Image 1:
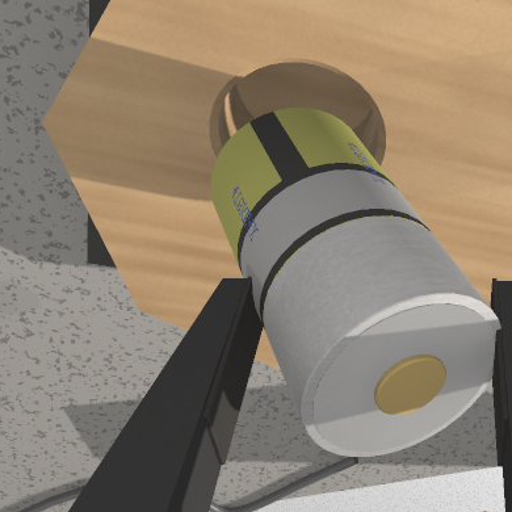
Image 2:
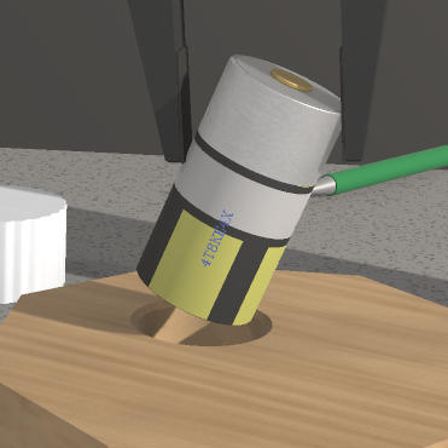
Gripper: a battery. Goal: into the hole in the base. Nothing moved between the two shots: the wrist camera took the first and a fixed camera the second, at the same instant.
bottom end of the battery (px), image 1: (291, 179)
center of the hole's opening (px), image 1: (299, 139)
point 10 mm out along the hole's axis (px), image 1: (295, 164)
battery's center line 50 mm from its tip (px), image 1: (381, 334)
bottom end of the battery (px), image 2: (194, 292)
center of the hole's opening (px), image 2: (201, 321)
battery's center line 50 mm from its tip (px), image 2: (272, 121)
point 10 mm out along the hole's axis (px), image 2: (203, 284)
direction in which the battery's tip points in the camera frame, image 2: [-0.40, 0.89, 0.24]
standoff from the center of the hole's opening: 9 mm
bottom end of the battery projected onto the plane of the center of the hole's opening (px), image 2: (192, 325)
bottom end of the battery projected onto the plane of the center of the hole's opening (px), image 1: (294, 156)
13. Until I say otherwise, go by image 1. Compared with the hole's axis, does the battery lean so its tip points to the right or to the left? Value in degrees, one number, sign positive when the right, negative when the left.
-20.4
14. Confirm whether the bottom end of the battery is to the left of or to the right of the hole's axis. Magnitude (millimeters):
left, 1 mm
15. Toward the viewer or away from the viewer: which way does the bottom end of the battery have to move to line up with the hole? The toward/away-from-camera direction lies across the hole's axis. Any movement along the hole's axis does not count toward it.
toward
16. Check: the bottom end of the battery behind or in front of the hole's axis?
behind
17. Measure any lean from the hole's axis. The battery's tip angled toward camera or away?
away
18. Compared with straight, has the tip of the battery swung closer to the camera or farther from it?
farther
